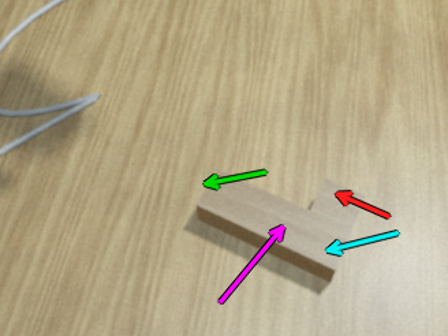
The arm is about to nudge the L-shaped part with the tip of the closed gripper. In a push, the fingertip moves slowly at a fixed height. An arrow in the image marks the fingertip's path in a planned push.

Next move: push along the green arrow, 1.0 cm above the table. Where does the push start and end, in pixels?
From [264, 172] to [205, 183]

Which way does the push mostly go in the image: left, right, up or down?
left

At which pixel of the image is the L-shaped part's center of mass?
[286, 221]

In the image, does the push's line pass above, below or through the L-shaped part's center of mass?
Above it

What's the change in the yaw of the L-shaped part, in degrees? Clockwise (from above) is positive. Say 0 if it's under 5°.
-12
